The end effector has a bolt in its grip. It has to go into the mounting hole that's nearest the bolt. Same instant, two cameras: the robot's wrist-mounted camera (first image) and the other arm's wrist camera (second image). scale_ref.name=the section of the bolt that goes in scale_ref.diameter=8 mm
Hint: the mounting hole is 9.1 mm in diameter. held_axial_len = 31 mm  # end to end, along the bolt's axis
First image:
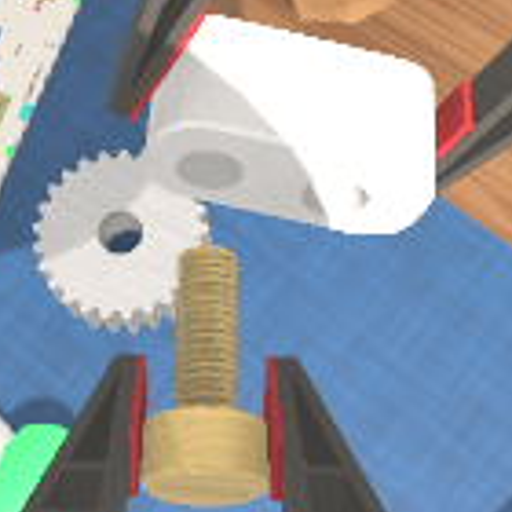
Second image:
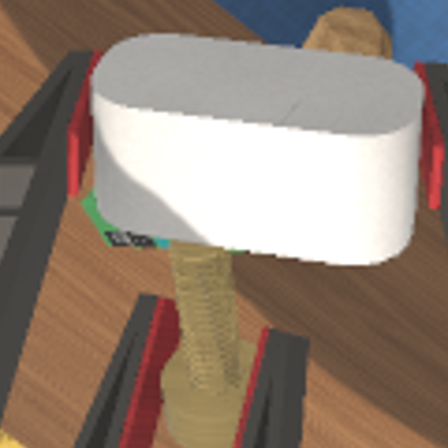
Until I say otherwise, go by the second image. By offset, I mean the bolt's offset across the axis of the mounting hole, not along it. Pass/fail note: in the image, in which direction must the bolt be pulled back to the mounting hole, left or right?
Left

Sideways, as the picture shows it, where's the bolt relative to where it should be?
Too far right

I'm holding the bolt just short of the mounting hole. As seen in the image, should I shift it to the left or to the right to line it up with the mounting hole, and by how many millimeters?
To the left, 3 mm

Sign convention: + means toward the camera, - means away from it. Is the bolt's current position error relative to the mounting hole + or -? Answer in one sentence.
The error is -.

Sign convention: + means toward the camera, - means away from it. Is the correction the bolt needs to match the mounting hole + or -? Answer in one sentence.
The correction is +.

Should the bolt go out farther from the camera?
No

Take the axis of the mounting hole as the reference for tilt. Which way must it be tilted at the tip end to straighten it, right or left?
right

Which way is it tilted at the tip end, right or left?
left
